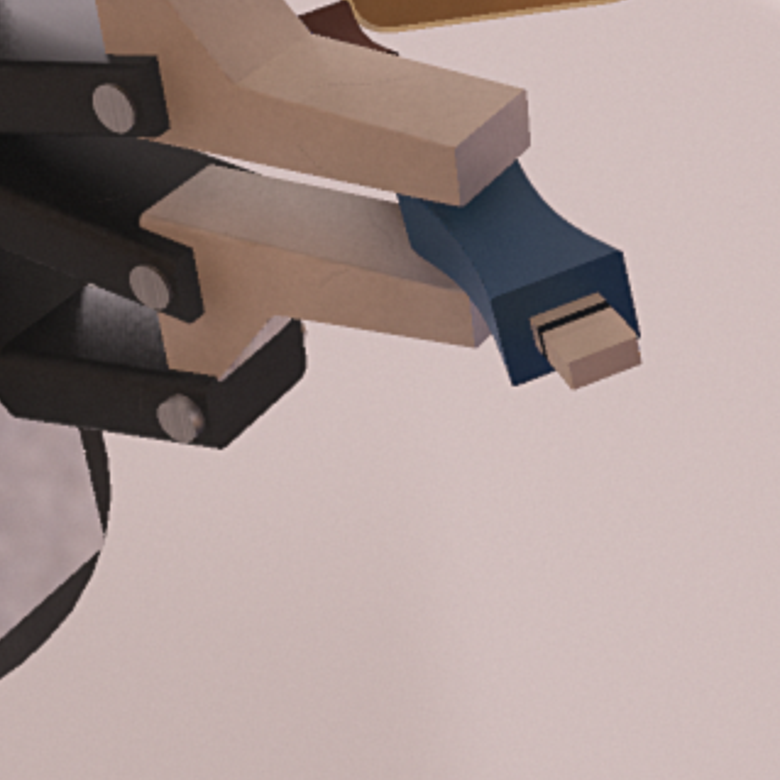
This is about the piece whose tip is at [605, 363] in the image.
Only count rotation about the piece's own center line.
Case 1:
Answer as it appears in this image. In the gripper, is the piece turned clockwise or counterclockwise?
Counterclockwise
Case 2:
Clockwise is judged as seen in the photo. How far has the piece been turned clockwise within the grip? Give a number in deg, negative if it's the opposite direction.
-7
